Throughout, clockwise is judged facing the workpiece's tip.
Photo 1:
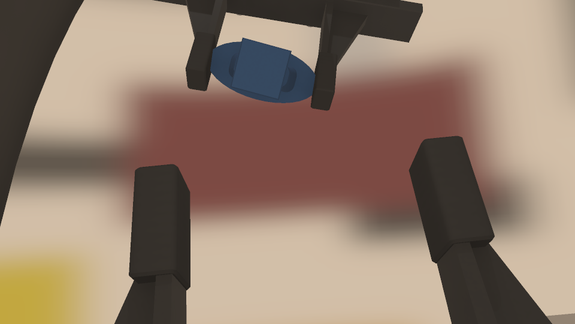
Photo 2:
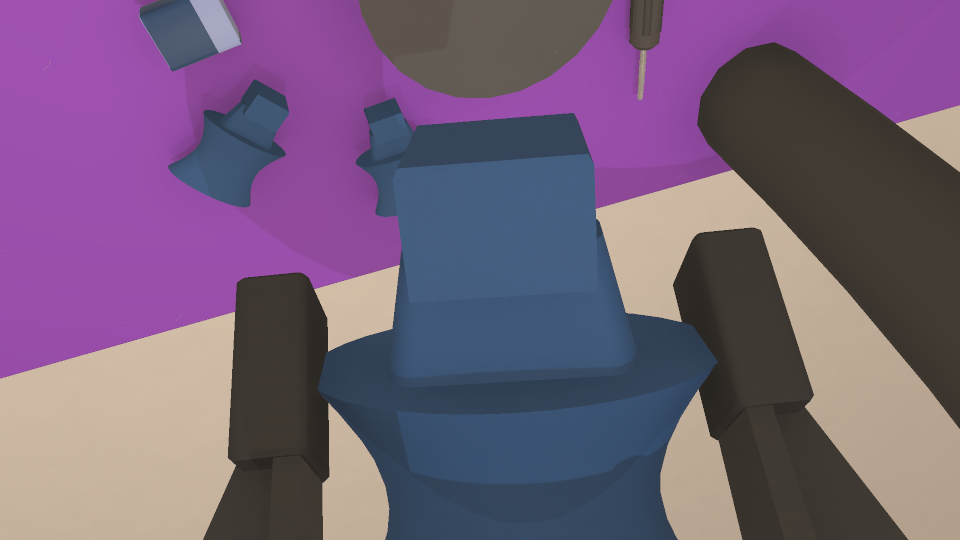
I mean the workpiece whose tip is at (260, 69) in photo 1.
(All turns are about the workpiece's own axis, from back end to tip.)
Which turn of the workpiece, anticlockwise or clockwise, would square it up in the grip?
Anticlockwise

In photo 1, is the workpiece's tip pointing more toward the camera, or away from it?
Toward
